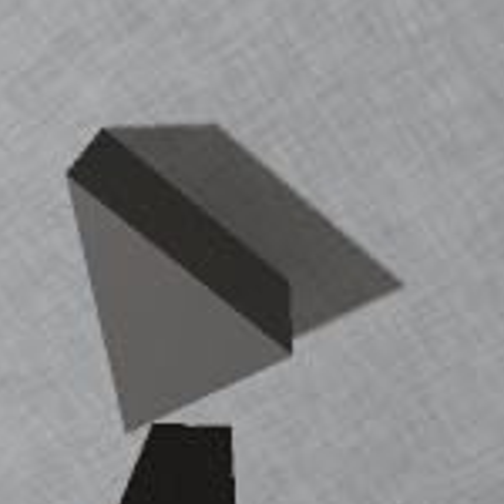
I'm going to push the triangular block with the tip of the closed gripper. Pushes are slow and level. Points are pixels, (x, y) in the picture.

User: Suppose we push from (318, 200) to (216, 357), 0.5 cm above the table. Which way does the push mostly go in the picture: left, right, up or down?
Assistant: down

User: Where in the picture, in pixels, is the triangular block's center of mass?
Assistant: (173, 288)

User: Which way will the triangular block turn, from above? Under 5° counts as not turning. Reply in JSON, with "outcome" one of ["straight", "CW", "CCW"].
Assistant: {"outcome": "CW"}
